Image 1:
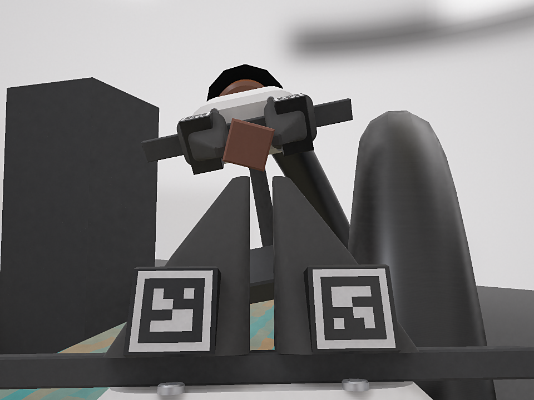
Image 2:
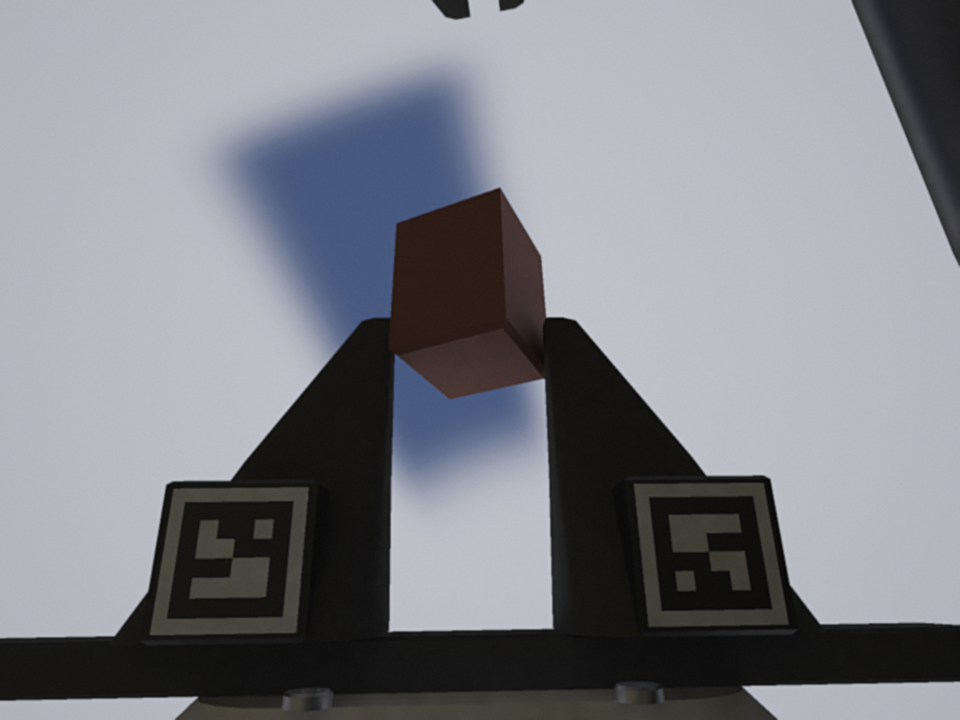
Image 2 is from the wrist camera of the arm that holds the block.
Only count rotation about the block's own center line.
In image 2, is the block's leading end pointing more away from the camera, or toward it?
Away

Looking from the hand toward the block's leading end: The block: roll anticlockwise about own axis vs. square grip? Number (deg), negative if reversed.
26
